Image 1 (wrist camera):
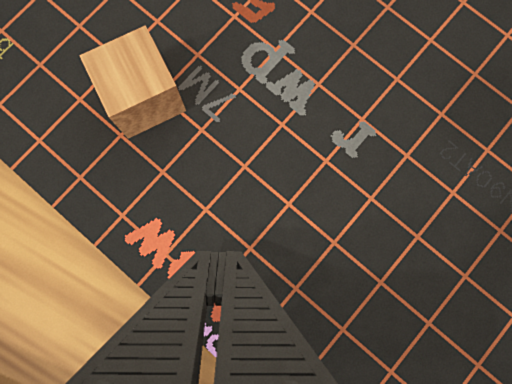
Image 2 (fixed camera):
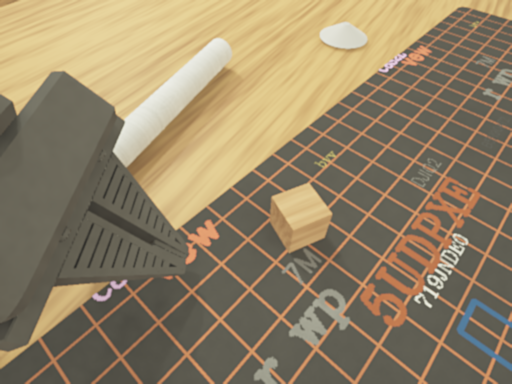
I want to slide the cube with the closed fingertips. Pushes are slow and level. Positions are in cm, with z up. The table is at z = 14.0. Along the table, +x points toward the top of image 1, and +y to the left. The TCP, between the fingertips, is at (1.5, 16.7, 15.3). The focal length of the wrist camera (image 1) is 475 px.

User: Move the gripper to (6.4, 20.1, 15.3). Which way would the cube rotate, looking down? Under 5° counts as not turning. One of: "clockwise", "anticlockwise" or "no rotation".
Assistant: clockwise

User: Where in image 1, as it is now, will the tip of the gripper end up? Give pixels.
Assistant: (112, 97)

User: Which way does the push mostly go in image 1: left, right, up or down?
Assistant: up
